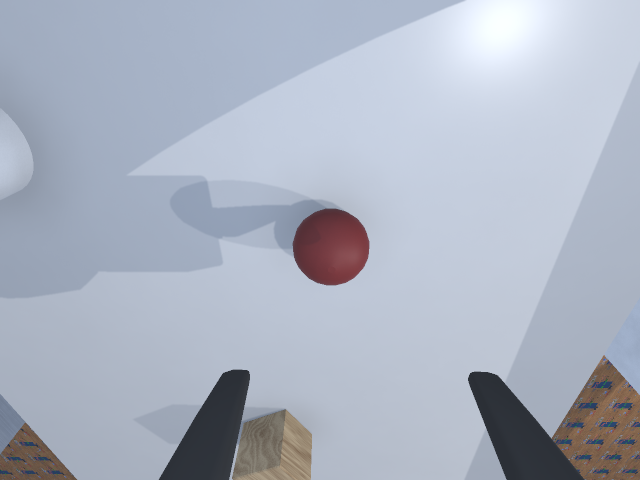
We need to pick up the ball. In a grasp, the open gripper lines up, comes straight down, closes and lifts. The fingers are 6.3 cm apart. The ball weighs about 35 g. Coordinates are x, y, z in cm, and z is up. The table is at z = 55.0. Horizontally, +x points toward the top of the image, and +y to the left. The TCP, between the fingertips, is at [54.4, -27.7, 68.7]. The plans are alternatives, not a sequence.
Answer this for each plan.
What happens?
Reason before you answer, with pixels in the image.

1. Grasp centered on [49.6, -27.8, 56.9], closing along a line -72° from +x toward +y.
Open fingertips: [296, 279] and [386, 257]
Their height above the table: 1.9 cm
Way in: clear.
The fingers overlap it by 1.9 cm from their tips.
They meet a corner or a slope.
That's too steep for friction to hold.
Answer: It slips out as the fingers close.

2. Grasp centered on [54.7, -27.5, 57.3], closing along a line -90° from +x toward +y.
Open fingertips: [284, 202] and [392, 202]
Their height above the table: 2.3 cm
Way in: clear.
Between the pads: nothing. They close 0.4 cm to the side of it.
Answer: The fingers miss it, and close on air.

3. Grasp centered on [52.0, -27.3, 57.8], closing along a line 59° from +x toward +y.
Open fingertips: [287, 221] and [374, 267]
Their height above the table: 2.8 cm
Way in: clear.
The fingers overlap it by 2.0 cm from their tips.
Width at the pads: 4.5 cm
Once gripped, the pads press on it about 15° from head-on.
Weight: about 35 g
Center of mass: [331, 246], 0.4 cm horizontally from the middle of where it's gripped
The pads can hold that.
Answer: It's held firmly, and lifts cleanly.
